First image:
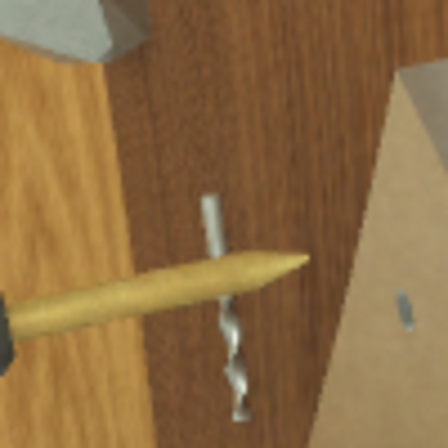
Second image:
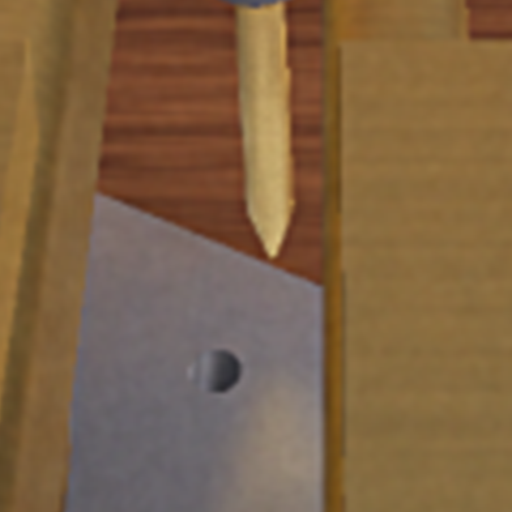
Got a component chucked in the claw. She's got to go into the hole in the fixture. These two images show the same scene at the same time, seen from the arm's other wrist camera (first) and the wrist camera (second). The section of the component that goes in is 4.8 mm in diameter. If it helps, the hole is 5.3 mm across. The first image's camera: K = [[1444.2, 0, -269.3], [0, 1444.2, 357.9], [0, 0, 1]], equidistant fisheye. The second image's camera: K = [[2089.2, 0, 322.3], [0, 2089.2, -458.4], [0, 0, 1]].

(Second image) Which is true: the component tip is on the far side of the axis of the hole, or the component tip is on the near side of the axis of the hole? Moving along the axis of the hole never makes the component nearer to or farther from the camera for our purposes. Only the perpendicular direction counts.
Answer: far side
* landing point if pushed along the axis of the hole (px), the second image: (274, 315)
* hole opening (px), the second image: (215, 370)
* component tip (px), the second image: (272, 254)
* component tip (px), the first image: (308, 256)
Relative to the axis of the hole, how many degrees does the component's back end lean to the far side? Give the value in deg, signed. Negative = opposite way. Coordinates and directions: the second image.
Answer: 3.1
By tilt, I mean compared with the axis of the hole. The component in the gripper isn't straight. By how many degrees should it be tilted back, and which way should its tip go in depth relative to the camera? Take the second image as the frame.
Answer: 3.1°, tip away from the camera
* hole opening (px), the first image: (405, 309)
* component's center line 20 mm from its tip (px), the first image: (149, 292)
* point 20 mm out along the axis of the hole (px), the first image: (249, 346)
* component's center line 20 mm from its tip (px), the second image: (264, 112)
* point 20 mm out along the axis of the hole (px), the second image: (210, 242)
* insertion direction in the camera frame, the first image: [0.97, -0.22, -0.14]
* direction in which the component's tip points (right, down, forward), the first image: [0.96, -0.21, -0.20]
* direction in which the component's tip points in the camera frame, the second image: [0.03, 0.87, 0.49]
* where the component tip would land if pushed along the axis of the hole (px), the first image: (383, 239)
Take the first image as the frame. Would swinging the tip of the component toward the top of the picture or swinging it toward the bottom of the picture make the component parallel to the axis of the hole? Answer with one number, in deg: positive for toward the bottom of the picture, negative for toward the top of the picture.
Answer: -0.4
